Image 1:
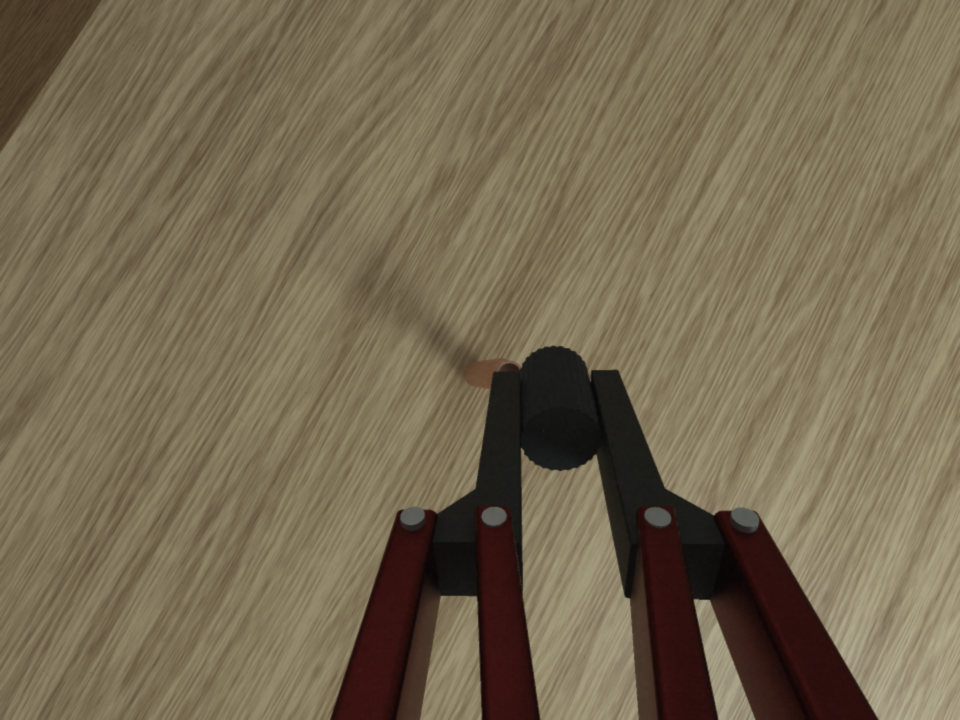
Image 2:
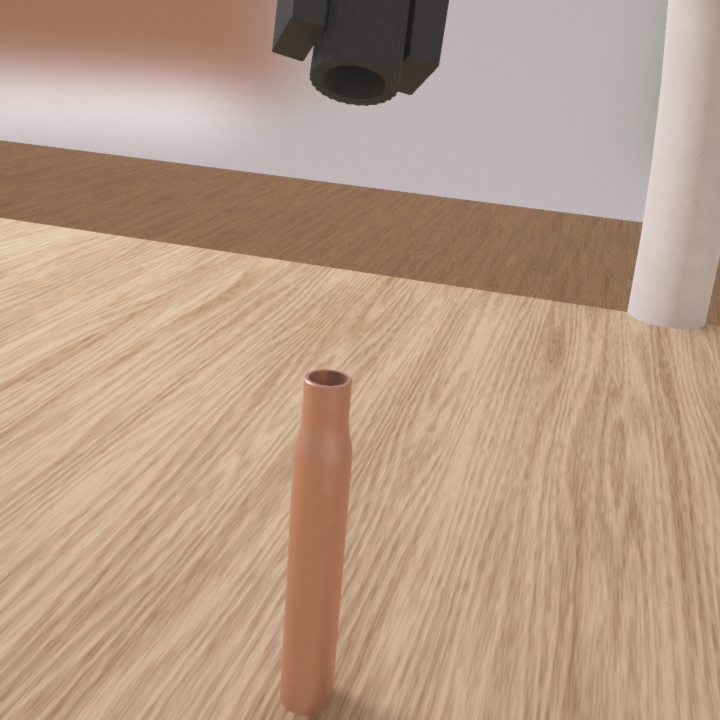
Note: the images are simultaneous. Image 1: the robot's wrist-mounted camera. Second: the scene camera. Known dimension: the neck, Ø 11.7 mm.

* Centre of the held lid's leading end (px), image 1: (553, 375)
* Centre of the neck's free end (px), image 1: (509, 374)
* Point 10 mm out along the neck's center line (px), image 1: (514, 374)
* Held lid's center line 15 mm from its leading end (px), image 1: (556, 405)
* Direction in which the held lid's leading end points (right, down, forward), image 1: [0.06, -0.51, 0.86]
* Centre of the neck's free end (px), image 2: (328, 377)
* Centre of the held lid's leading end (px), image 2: (354, 82)
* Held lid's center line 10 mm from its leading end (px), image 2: (359, 41)
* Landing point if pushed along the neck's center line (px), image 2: (333, 377)
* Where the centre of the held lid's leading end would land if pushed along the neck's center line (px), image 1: (506, 374)
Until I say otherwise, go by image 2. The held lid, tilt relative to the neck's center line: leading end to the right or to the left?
Left
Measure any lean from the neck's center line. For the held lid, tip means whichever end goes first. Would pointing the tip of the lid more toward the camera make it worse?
Yes
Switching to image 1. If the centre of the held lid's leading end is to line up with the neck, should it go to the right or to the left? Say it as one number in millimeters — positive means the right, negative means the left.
1.3
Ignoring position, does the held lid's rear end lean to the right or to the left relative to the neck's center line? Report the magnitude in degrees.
10.4 degrees left
